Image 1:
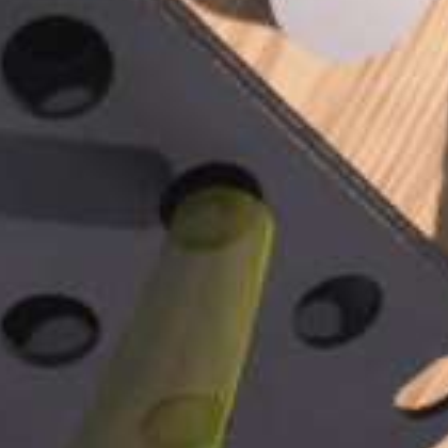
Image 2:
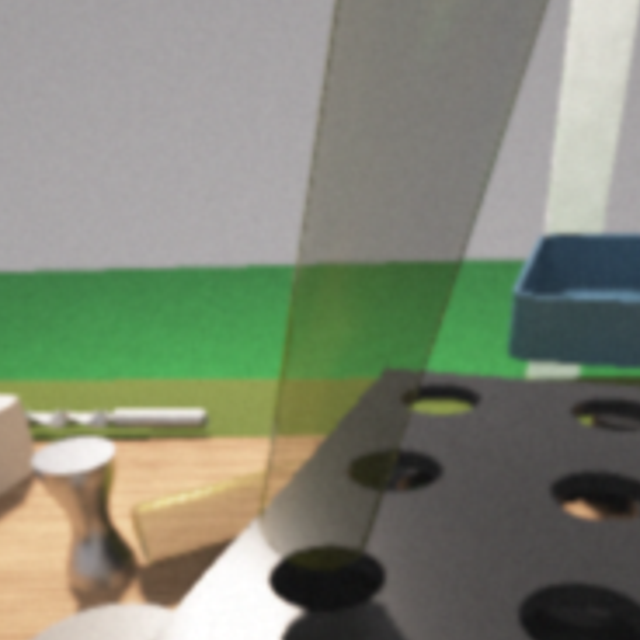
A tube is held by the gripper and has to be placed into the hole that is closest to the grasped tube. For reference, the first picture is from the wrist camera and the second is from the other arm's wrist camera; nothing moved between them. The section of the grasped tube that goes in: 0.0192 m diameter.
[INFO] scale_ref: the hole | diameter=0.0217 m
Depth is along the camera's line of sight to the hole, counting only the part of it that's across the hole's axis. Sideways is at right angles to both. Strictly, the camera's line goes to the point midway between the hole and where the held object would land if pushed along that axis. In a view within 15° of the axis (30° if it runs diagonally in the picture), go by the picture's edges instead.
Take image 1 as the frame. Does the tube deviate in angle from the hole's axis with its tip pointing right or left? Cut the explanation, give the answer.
right

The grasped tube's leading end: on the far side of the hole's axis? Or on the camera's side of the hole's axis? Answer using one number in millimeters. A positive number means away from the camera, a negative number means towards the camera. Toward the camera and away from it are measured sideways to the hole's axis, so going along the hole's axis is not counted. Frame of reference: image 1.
-2

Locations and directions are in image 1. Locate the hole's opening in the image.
(211, 207)

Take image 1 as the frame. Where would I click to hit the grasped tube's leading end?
(223, 225)

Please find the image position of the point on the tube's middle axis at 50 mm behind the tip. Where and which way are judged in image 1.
(161, 406)

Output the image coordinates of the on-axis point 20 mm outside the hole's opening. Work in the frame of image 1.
(231, 260)

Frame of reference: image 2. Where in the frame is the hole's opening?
(326, 576)

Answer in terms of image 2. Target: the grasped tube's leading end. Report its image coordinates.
(313, 529)

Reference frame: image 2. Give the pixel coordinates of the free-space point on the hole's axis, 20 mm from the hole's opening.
(321, 475)

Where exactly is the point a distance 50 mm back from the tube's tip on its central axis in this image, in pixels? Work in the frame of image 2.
(381, 245)

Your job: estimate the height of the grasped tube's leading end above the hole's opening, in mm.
10 mm

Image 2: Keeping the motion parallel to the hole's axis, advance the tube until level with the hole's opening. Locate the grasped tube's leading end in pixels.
(316, 578)

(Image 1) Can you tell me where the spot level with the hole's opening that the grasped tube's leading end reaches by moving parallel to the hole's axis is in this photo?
(213, 200)
